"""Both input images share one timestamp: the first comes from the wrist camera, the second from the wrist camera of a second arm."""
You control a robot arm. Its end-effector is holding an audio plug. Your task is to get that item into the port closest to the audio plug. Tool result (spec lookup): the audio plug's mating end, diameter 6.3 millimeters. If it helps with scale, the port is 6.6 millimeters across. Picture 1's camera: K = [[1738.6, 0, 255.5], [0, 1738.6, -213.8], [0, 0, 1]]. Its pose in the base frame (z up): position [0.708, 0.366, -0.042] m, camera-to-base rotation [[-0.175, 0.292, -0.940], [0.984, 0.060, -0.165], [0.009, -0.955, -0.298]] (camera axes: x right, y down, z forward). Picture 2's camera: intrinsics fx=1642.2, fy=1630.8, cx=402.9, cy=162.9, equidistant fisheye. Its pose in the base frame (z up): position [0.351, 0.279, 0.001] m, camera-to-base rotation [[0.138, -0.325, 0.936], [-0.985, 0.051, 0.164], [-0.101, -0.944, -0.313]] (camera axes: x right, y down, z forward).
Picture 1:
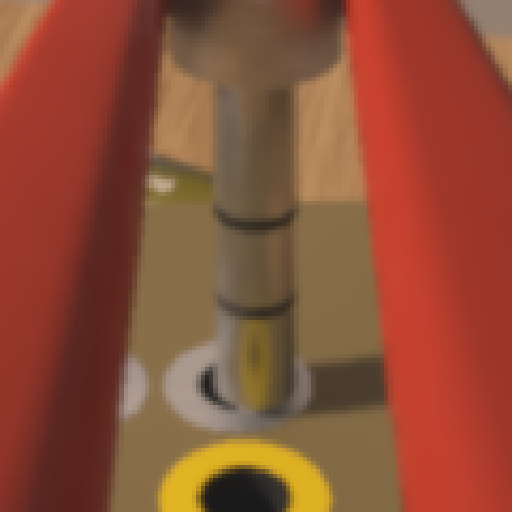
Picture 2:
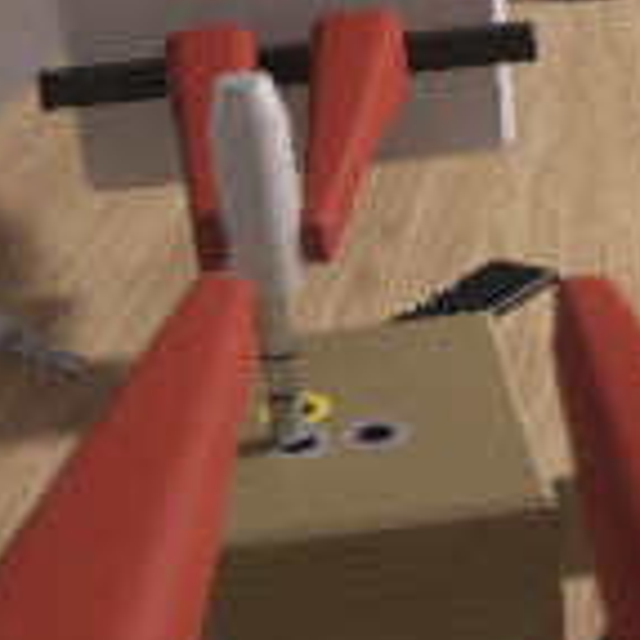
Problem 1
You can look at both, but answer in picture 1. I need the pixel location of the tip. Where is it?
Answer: [255, 394]

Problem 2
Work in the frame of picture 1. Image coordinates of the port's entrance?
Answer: [238, 384]

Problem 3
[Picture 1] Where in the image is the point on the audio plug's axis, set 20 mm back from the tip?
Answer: [255, 169]

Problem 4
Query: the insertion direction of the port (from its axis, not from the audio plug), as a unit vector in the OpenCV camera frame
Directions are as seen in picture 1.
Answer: [-0.01, 0.95, 0.30]

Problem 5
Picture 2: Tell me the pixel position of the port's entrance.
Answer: [298, 443]

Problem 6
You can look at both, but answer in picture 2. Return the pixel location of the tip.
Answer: [289, 439]

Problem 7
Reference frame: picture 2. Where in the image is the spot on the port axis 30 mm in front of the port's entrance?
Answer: [274, 283]

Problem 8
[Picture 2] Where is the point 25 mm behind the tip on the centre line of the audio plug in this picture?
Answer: [271, 307]

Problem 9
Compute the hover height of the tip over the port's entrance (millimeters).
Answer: 0

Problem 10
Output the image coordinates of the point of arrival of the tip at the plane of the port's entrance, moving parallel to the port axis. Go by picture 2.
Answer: [290, 440]

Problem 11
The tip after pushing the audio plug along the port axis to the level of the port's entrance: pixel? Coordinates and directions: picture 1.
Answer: [255, 396]

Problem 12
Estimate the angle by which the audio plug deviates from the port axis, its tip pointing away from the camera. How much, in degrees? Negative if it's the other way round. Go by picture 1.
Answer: 0

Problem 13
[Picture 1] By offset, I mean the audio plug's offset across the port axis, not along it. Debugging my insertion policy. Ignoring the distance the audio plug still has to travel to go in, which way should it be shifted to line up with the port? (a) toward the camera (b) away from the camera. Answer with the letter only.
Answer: b

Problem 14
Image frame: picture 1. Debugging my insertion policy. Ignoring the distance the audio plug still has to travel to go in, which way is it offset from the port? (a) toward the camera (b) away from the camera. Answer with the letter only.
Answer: a

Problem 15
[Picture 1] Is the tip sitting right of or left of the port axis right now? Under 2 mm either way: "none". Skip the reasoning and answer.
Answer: none

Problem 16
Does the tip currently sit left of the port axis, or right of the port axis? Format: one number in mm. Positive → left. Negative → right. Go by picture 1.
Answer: -1

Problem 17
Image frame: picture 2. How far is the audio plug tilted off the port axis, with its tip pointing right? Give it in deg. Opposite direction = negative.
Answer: 0

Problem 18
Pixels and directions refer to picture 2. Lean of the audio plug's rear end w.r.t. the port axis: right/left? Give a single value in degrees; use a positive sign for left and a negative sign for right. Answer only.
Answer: 0
